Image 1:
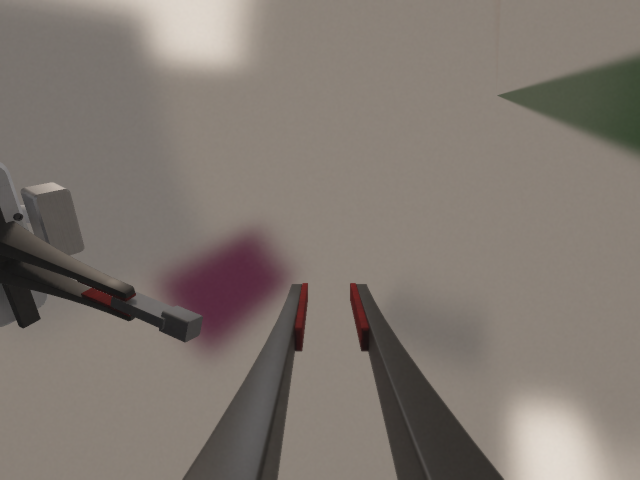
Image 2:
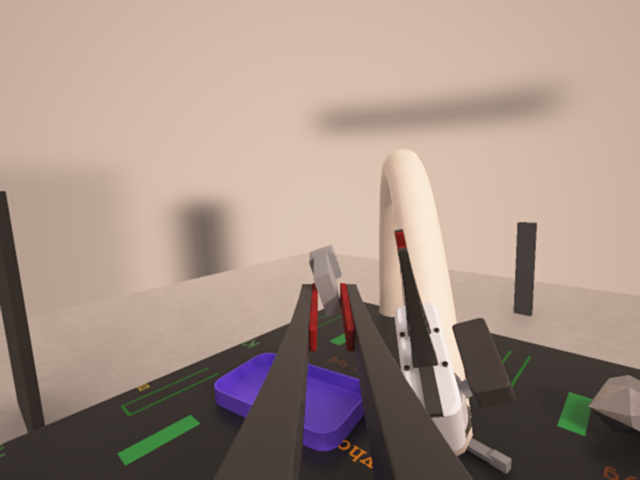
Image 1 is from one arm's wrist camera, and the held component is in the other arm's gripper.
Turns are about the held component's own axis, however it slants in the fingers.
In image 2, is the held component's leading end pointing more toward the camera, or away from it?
away

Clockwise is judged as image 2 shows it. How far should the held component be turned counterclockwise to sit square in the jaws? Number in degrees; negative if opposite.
-19
